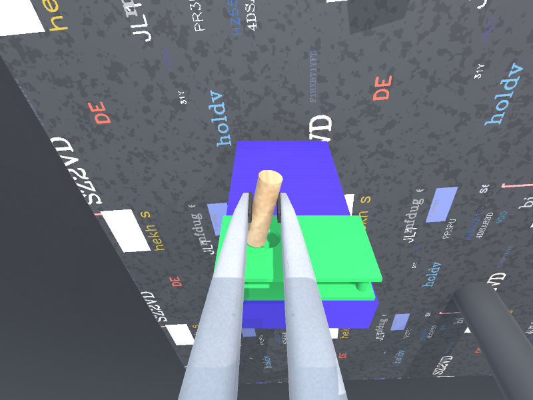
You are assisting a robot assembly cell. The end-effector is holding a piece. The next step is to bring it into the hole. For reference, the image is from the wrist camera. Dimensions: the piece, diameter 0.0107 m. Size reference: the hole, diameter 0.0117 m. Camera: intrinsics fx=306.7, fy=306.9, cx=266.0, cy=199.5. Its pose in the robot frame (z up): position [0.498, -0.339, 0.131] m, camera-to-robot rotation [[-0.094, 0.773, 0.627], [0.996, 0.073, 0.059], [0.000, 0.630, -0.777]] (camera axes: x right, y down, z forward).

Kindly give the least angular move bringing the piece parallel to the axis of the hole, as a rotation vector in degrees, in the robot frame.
[0, 1, 11]
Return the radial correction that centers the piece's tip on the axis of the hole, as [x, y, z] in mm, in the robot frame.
[-0.6, 6.0, -2.1]
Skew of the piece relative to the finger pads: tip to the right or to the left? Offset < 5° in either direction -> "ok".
Left
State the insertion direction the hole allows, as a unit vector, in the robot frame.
[1.00, 0.09, 0.00]
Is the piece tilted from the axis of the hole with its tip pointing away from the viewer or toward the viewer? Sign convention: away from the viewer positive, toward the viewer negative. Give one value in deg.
-1
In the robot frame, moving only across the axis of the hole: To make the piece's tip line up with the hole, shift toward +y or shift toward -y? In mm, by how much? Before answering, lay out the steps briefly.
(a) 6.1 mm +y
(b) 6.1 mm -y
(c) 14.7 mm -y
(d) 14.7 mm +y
Move to the right ≈ 6.1 mm, along [-0.09, 1.00, -0.02]
Move away from the viewer ≈ 1.9 mm, along [0.00, -0.02, -1.00]
y: 6.1 × 1.0 + 1.9 × -0.02 = 6.1 mm
=> a
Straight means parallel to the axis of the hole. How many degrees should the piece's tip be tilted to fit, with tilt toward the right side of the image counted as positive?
11°
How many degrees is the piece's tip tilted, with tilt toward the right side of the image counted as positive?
-11°
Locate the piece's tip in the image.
(255, 239)
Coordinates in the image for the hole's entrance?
(267, 238)
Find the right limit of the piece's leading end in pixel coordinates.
(265, 240)
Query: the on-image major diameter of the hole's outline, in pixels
22 px
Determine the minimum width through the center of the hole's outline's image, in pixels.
16 px
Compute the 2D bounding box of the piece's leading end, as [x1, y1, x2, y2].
[245, 232, 265, 247]
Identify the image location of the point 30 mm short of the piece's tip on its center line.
(266, 193)
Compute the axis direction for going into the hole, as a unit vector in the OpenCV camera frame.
[0.00, 0.78, 0.63]
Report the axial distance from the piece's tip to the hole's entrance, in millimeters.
1.2 mm
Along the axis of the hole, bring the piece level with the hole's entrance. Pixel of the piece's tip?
(255, 241)
